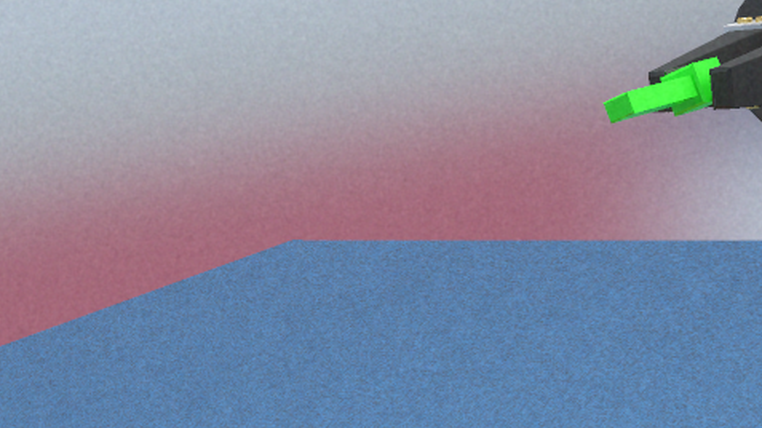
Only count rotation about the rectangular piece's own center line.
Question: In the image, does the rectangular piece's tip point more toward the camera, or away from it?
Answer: Toward

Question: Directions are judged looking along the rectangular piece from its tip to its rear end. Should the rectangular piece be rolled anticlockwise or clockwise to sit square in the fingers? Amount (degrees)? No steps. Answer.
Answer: 18° clockwise
